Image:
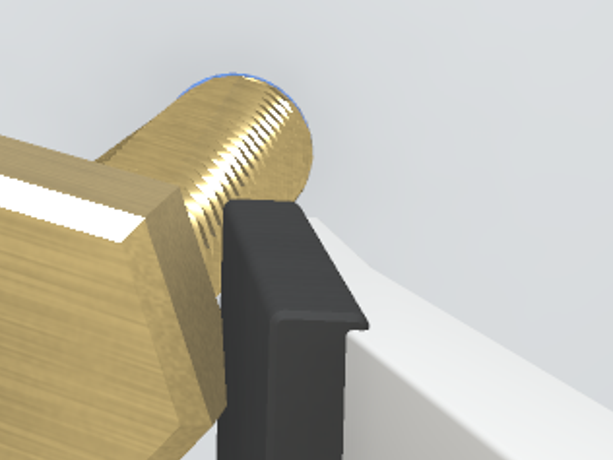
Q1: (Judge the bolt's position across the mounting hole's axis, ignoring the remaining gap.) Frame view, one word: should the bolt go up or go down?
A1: down
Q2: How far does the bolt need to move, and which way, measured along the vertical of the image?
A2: 1 mm toward the bottom
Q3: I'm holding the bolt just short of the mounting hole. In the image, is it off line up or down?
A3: up
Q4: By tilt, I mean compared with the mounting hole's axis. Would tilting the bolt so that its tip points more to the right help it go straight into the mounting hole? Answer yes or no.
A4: no
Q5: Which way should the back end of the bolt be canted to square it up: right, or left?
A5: It should be canted right.
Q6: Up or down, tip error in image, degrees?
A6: Up 5.3°
